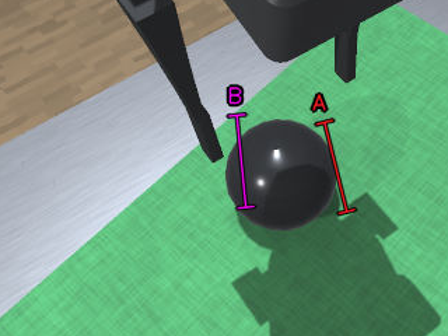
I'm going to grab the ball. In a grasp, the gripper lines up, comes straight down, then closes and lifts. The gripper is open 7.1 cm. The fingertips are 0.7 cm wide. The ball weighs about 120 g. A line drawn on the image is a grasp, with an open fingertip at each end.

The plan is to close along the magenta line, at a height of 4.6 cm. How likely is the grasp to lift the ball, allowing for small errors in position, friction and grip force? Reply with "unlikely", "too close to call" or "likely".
unlikely
